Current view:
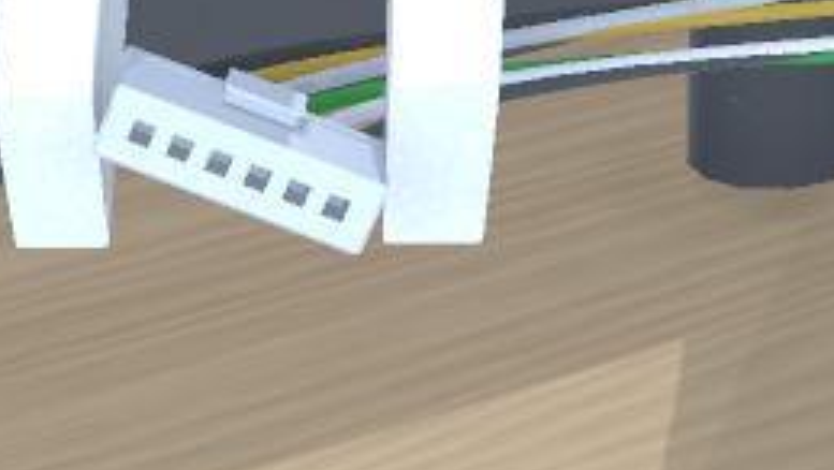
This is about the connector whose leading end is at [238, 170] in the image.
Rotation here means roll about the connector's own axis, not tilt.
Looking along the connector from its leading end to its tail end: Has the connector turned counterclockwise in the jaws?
no
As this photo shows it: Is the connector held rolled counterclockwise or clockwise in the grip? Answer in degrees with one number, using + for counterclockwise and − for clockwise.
-22
